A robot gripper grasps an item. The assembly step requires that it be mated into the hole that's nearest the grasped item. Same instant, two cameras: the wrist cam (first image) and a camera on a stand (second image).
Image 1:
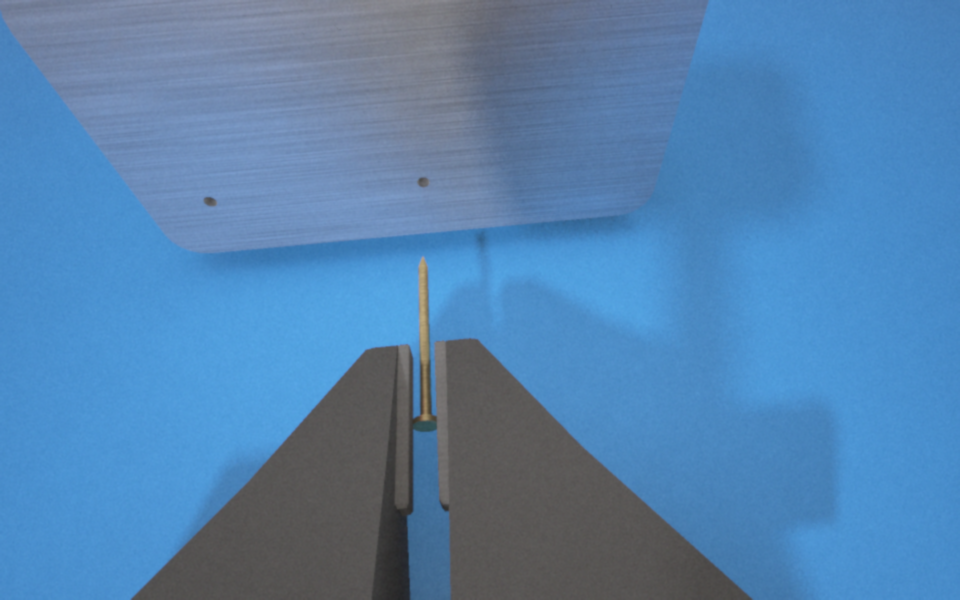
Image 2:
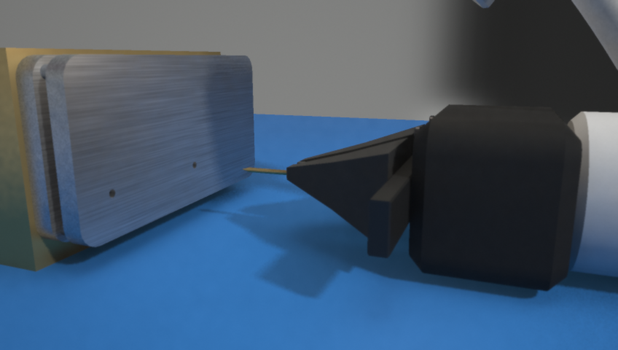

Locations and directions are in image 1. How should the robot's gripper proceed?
It's lined up and straight, so push it straight in.
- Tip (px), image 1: (422, 257)
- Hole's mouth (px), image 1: (423, 182)
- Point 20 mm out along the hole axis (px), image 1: (424, 242)
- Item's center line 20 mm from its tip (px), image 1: (424, 337)
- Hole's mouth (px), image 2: (194, 165)
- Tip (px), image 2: (242, 169)
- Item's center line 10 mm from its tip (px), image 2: (264, 170)
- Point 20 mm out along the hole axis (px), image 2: (234, 168)
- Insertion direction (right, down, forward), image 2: [-0.93, -0.08, 0.36]
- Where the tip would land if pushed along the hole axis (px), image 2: (194, 165)
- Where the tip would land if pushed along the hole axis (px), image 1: (421, 182)
